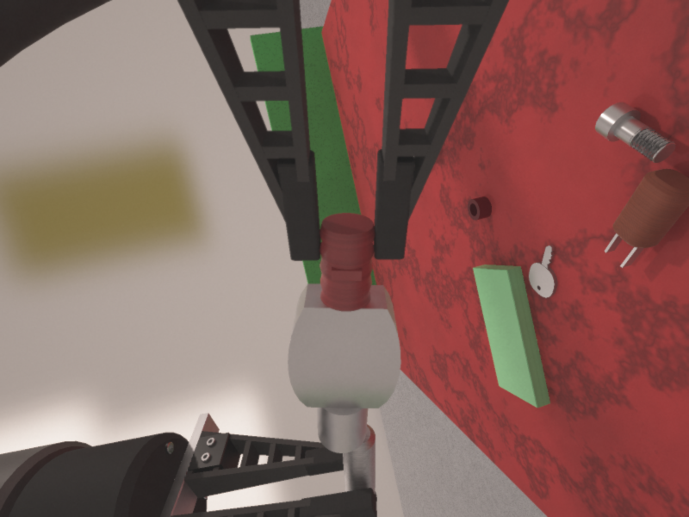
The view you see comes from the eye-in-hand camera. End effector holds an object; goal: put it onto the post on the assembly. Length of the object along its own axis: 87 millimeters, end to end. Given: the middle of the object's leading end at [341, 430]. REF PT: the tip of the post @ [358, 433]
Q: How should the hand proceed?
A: Swing the object's back end 3.2 degrees left, pivoting on its leading end. Shift the object 6.4 mm right and 0.7 mm farther from the camera. Then push it straight on.
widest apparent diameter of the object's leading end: 49 px
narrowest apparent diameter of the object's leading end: 43 px
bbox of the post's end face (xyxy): [346, 423, 370, 443]
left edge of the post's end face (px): [346, 433]
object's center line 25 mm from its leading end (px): [343, 384]
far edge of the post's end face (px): [357, 423]
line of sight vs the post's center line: 36.4 degrees
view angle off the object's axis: 36.2 degrees
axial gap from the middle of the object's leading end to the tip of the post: 2.7 mm
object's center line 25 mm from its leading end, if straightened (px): [339, 384]
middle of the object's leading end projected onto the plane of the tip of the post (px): [342, 435]
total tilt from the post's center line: 3.2 degrees
